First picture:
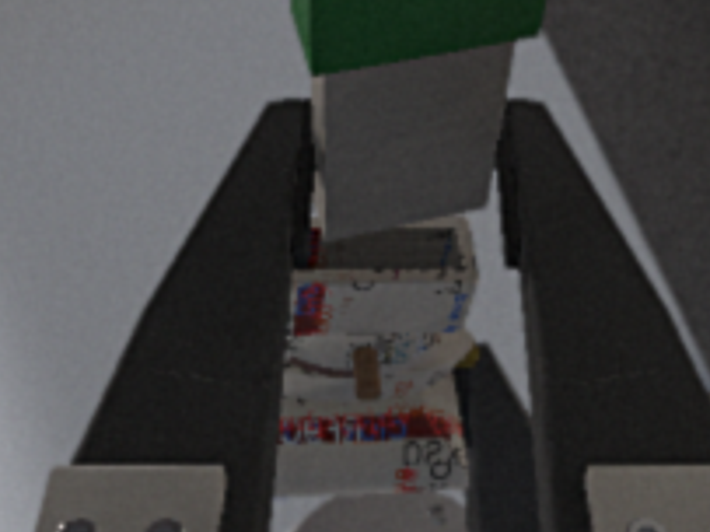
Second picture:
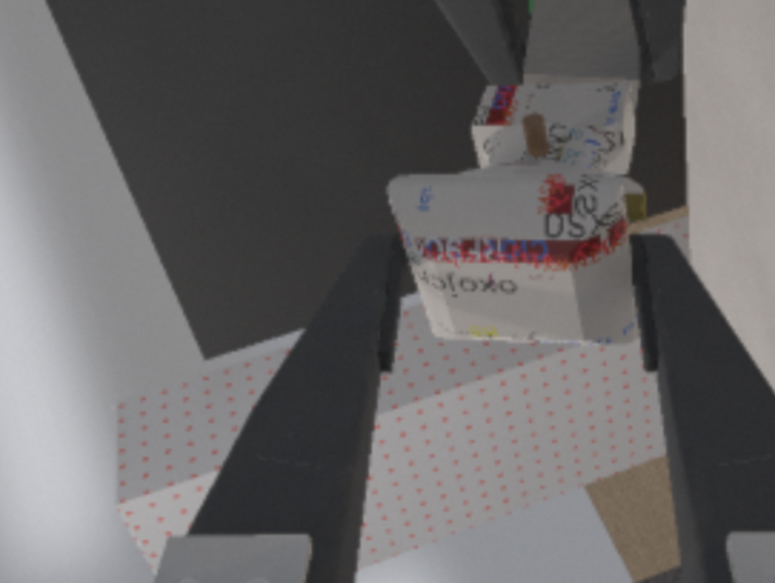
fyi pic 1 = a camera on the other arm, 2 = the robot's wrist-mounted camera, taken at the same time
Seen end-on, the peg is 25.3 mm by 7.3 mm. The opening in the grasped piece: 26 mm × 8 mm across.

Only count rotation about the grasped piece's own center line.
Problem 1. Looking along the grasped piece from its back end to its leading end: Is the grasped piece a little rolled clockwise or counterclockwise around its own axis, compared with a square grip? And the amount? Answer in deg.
counterclockwise, 9 deg
